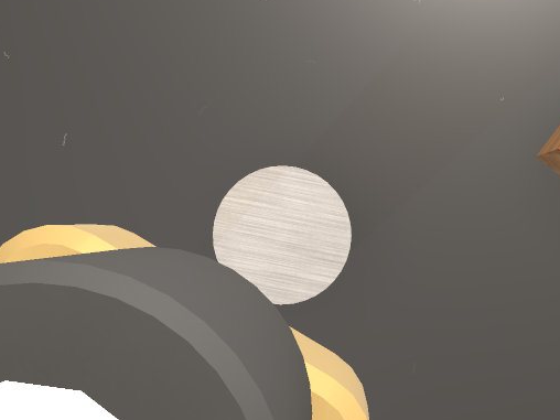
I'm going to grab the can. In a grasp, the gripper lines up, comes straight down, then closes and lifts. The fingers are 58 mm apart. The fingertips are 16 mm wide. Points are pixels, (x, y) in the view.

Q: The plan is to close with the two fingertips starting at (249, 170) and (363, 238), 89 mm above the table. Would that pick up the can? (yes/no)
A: yes
